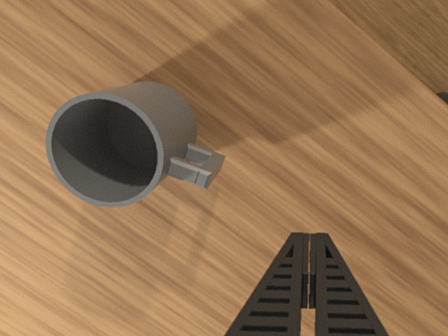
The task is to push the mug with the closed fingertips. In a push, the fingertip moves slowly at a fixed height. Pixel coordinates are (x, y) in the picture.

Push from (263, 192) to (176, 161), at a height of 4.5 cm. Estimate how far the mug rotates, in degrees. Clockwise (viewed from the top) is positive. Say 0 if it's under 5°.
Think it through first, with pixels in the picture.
In the picture, it goes mostly left.
The center of mass is at (142, 139). Projected to the push's height, it's at (135, 143).
The push's line passes through the center of mass.
Pushing left, through the center of mass, slides it with almost no turn.
Answer: 0
